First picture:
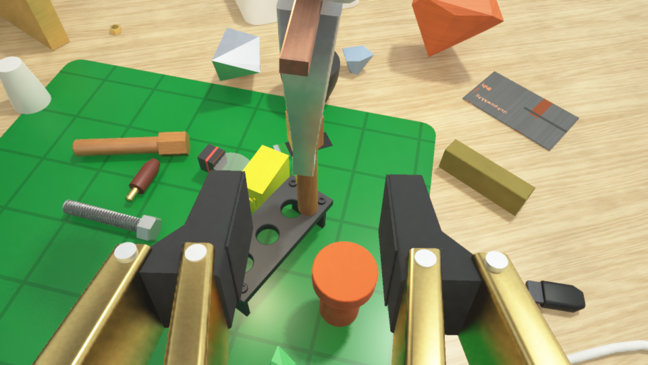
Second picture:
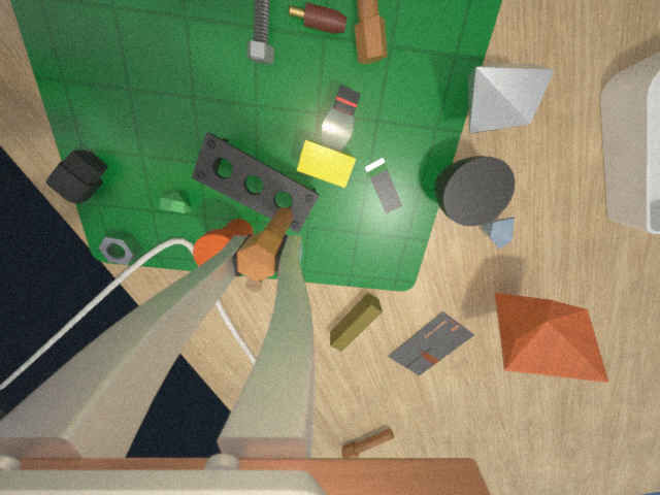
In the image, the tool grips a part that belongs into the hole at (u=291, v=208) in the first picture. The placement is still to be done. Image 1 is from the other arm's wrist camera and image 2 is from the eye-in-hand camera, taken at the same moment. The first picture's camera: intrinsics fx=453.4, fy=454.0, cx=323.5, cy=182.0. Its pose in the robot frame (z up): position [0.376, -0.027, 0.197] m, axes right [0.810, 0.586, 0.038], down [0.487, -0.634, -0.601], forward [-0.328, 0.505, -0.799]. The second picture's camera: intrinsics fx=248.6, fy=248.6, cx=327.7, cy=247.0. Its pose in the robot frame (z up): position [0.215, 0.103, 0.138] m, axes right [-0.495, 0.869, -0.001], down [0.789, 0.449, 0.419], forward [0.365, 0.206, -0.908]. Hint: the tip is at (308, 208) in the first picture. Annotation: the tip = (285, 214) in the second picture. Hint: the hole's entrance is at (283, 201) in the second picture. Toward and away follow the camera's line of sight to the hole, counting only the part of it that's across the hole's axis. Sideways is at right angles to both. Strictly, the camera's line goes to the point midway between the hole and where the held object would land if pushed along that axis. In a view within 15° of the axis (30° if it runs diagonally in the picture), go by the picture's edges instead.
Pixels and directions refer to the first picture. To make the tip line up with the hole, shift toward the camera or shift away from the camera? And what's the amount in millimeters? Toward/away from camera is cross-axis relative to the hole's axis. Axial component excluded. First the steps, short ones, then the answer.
The first picture: tip at (308, 208), hole at (291, 208)
The second picture: tip at (285, 214), hole at (283, 201)
Let g be the gap along the axis, d the offset away from the first picture's camera, and s the offset to the right in the first picture
s ≈ 10.5 mm
In the first picture it looks -0.3 mm out along the axis: 0.55 g + 0.83 d - 0.03 s = -0.3
In the second picture it looks 7.7 mm out along the axis: 0.3 g - 0.67 d + 0.68 s = 7.7
Solving: g = 0.8 mm, d = -0.5 mm
Answer: away, 0.5 mm
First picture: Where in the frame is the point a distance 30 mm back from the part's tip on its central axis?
(307, 179)
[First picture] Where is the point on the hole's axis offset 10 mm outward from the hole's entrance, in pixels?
(291, 199)
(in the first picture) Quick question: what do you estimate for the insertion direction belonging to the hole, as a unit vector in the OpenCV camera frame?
[-0.04, 0.60, 0.80]
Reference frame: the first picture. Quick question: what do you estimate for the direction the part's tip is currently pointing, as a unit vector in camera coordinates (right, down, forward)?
[-0.01, 0.60, 0.80]
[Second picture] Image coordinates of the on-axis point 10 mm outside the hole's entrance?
(280, 204)
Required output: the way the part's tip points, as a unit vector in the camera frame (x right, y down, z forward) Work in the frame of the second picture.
[0.00, -0.39, 0.92]
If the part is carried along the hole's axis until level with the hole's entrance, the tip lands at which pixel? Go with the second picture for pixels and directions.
(285, 214)
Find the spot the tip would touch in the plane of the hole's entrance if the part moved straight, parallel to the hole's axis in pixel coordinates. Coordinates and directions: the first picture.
(308, 208)
